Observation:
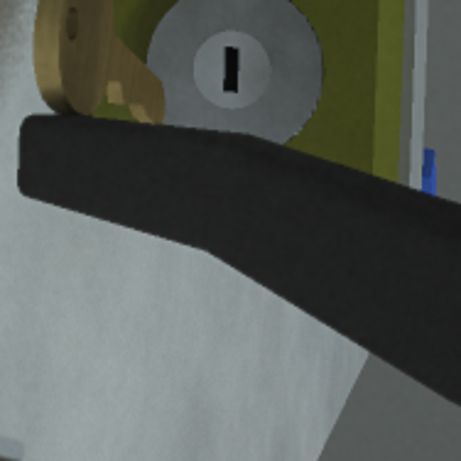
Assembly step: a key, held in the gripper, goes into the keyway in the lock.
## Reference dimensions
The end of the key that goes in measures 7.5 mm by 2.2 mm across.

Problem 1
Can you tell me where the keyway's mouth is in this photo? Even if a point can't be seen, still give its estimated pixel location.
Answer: (231, 69)

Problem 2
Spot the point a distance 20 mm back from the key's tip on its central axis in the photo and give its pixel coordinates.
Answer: (116, 74)

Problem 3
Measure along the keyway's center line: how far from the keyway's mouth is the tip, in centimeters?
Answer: Unclear from nearly end-on: about 2.70 to 4.80 cm. A side view would settle it.

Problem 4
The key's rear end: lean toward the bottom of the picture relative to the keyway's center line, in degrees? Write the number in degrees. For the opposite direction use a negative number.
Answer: -17

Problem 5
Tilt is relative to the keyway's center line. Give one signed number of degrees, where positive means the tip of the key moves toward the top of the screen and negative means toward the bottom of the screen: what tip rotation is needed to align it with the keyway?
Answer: 17

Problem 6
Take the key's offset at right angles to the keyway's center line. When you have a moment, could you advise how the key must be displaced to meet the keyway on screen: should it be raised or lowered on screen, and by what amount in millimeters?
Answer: Raised, 5.9 mm

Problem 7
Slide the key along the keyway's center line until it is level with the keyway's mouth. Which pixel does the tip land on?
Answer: (213, 103)

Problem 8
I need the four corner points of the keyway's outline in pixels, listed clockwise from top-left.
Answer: (224, 46), (239, 47), (237, 92), (223, 91)

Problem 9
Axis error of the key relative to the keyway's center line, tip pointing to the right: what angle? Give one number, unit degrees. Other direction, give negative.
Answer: 0
